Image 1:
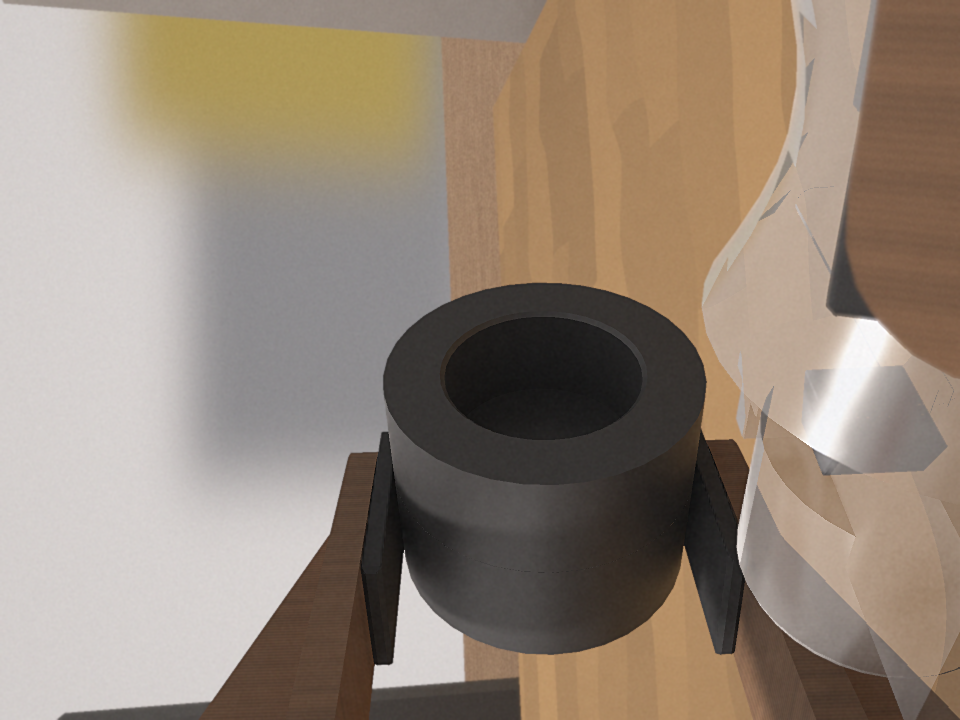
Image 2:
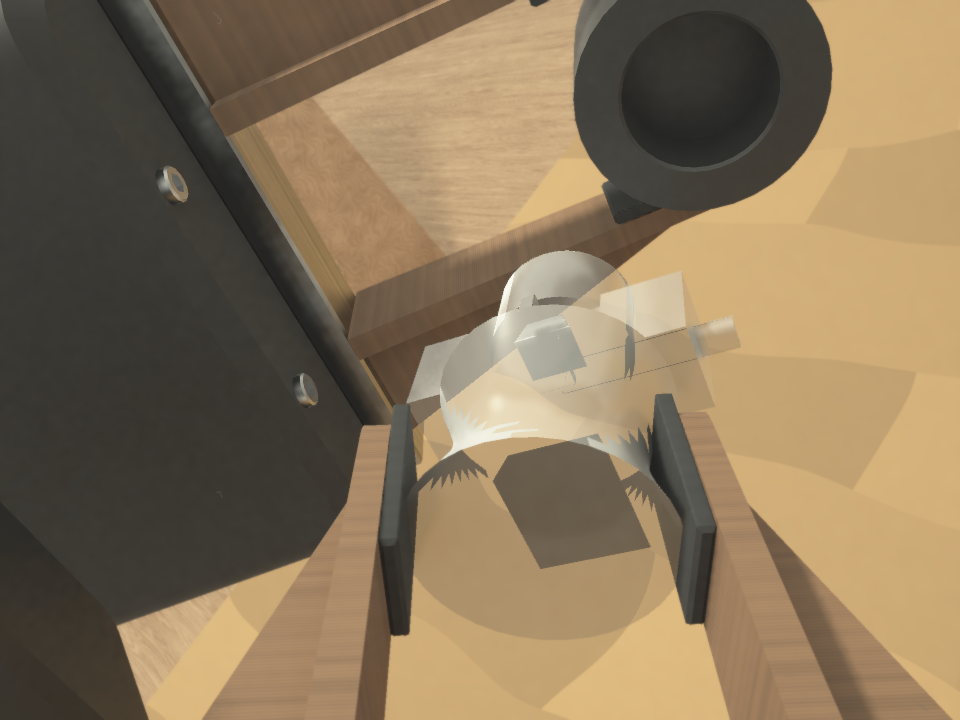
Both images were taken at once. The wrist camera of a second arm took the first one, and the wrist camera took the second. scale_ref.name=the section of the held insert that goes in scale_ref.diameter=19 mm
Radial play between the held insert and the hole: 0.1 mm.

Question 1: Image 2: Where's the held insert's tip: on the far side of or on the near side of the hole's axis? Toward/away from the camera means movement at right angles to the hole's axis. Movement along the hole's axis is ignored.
Far side
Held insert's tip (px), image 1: [866, 567]
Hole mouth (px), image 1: [542, 369]
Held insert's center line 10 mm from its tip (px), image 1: [899, 476]
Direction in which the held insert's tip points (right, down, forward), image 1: [0.05, 0.76, 0.65]
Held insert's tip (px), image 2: [567, 306]
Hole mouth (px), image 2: [700, 95]
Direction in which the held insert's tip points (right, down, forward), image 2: [0.14, -0.56, 0.81]
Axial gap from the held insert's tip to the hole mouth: 0.6 mm
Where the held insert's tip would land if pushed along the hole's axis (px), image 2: [567, 304]
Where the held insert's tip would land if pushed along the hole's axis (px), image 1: [864, 572]
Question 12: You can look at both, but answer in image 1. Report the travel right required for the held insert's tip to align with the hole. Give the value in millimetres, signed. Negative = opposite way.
-28.5
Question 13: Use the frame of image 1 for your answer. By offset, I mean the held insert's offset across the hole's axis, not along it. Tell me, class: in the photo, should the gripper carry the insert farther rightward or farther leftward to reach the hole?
It should carry it farther leftward.
